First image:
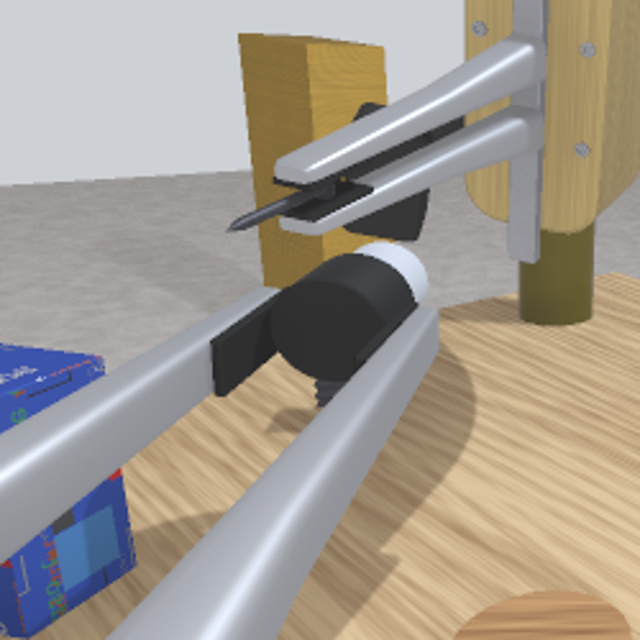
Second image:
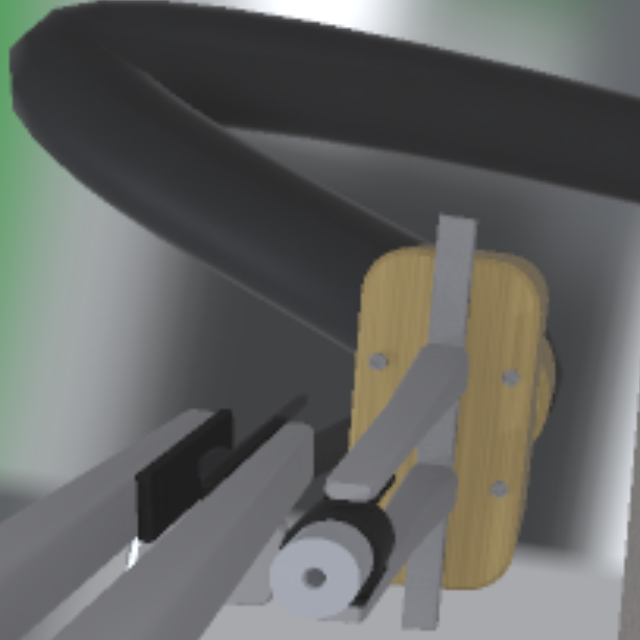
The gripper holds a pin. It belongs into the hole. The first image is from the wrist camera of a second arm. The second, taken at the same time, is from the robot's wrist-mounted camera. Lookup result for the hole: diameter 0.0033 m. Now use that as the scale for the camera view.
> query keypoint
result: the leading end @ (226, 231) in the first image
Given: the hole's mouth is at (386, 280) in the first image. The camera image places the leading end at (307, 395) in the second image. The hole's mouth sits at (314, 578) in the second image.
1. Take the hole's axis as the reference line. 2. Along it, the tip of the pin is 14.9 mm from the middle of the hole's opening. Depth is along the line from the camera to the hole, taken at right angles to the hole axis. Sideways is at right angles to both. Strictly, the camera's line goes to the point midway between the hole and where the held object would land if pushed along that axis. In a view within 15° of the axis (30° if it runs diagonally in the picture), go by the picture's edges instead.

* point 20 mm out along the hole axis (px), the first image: (424, 246)
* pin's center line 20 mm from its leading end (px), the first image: (296, 199)
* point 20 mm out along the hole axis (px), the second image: (280, 621)
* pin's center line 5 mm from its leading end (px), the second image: (294, 406)
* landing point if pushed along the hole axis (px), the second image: (331, 380)
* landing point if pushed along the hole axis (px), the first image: (179, 255)

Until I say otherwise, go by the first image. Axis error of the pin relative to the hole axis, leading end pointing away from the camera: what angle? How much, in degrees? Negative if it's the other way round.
+11

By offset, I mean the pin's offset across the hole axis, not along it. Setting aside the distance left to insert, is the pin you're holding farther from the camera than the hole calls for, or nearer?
Farther

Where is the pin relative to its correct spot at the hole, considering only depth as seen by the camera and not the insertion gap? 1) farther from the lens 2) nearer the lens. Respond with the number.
1
